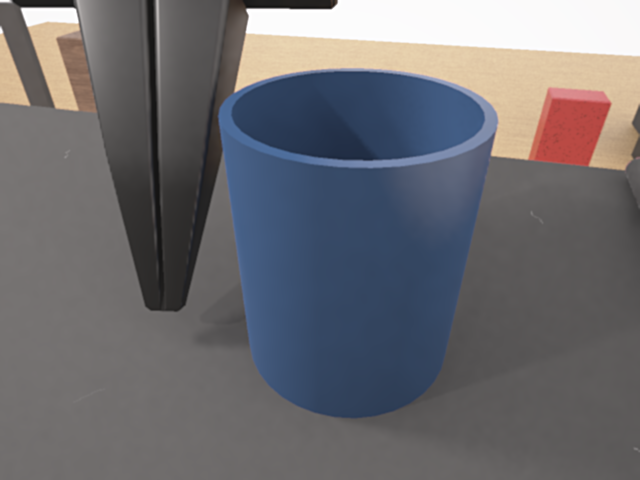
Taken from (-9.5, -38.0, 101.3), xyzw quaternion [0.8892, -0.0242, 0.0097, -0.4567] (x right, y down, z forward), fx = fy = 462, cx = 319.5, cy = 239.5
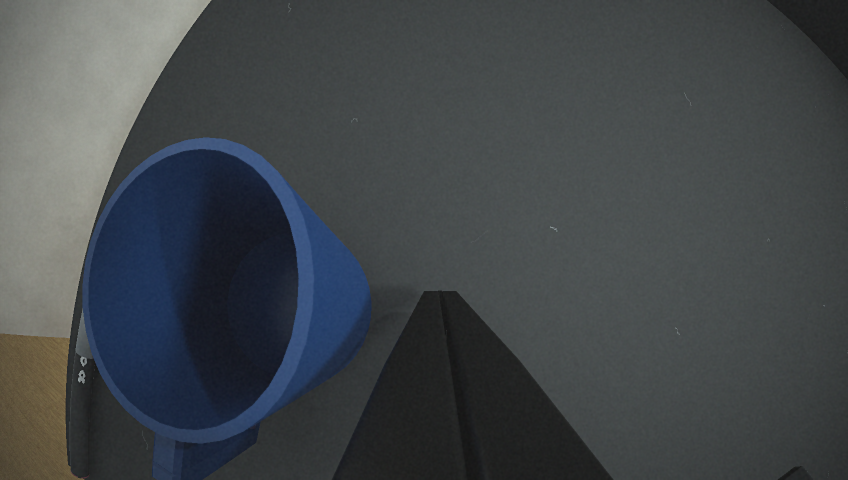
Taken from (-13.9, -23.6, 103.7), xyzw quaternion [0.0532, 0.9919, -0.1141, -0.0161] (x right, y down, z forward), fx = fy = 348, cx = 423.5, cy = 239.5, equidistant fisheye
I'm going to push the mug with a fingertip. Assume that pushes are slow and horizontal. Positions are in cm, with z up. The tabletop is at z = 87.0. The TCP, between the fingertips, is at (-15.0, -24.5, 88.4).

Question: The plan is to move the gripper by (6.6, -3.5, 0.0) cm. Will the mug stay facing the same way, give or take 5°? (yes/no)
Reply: no

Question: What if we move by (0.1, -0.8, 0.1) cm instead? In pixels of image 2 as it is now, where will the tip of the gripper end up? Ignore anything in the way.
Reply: (435, 278)

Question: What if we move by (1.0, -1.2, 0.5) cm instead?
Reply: (415, 269)

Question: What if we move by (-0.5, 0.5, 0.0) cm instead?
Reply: (452, 305)

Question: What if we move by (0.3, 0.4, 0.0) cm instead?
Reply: (434, 304)
